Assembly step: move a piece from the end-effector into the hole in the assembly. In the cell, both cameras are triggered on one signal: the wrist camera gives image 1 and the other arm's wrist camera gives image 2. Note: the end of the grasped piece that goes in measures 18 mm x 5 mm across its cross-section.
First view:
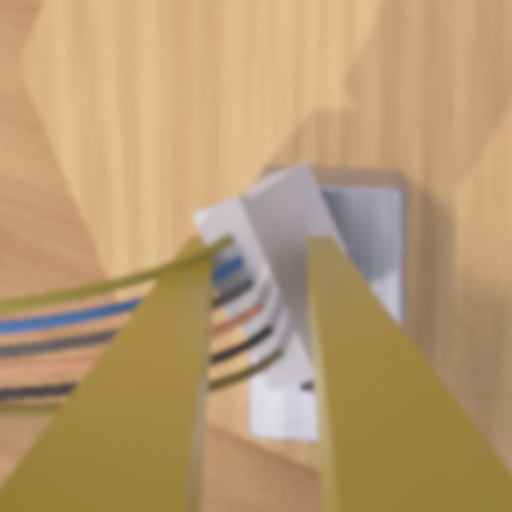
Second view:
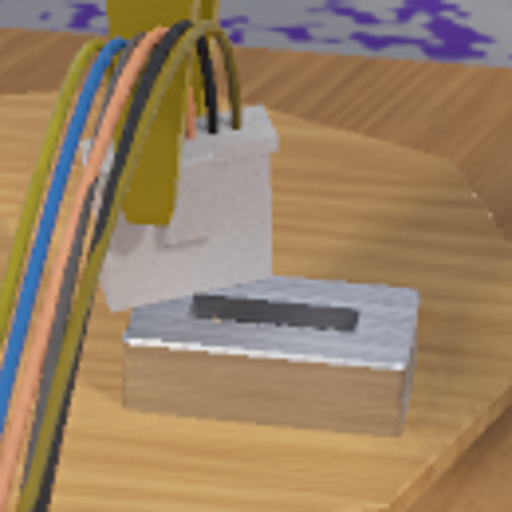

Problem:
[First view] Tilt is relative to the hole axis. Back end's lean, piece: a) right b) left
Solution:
b
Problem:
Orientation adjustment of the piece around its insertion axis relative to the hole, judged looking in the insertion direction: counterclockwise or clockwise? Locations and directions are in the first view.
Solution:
clockwise
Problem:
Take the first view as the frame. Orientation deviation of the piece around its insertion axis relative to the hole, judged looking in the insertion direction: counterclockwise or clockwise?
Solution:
counterclockwise
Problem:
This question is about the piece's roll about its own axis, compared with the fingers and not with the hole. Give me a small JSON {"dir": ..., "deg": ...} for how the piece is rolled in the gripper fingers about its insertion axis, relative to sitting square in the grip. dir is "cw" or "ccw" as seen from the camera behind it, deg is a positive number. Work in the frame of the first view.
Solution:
{"dir": "ccw", "deg": 25}
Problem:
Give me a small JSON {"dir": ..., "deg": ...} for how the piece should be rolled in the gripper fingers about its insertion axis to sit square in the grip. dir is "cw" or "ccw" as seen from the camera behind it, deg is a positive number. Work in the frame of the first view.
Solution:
{"dir": "cw", "deg": 25}
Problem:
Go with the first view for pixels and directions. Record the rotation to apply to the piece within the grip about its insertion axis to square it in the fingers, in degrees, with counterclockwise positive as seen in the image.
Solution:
-25°
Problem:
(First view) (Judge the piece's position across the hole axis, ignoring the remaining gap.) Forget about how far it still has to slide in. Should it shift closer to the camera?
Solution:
No
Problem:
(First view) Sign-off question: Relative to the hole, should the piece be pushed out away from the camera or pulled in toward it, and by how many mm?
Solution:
Out away from the camera, 9 mm
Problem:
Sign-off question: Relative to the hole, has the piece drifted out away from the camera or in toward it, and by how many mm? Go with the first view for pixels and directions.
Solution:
In toward the camera, 9 mm
